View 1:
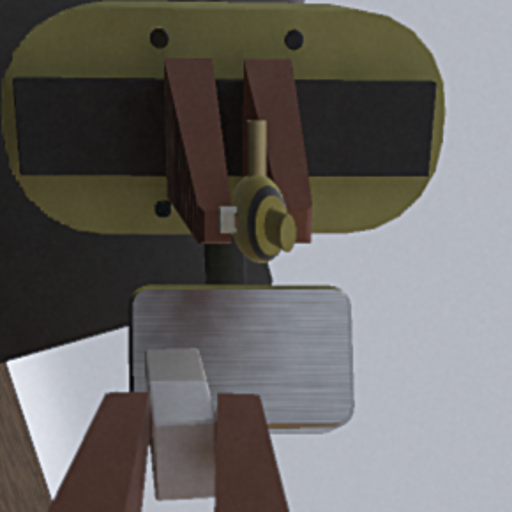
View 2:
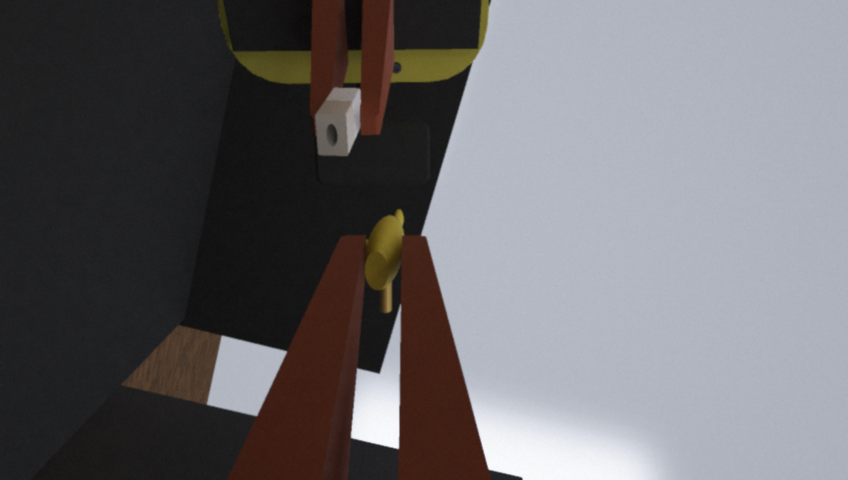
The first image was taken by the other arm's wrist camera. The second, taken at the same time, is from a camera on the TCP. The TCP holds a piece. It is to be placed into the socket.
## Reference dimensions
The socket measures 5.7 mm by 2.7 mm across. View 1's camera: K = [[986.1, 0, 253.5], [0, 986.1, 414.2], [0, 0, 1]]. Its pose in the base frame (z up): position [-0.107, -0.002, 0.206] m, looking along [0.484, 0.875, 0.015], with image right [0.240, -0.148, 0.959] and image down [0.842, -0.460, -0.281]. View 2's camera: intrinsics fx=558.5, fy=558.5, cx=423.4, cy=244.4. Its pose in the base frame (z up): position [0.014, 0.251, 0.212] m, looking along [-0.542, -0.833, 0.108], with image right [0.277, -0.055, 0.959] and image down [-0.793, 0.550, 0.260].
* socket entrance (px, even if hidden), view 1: [172, 384]
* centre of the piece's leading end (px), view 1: [288, 234]
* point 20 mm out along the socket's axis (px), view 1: [164, 335]
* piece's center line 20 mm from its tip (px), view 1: [258, 218]
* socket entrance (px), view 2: [331, 135]
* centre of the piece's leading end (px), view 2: [399, 218]
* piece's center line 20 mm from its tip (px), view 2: [385, 249]
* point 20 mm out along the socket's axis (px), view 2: [314, 166]
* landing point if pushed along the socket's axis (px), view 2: [400, 209]
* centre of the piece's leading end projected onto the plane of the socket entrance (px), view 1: [294, 243]
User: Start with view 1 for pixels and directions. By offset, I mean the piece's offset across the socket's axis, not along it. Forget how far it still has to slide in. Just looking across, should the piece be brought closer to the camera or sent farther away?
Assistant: farther away
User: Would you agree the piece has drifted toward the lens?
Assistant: Yes
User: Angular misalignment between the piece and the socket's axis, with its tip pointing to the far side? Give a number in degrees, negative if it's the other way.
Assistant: -6
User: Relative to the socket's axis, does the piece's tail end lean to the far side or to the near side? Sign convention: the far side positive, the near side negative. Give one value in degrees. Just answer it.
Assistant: 6
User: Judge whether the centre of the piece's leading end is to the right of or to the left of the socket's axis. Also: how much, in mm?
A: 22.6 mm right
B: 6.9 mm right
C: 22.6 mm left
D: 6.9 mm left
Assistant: A
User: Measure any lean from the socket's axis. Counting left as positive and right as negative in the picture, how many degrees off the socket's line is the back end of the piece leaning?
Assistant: 6°
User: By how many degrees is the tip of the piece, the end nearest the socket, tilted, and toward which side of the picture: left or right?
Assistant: 6° to the right
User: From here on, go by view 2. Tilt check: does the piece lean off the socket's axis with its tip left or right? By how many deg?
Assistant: right, 6 degrees
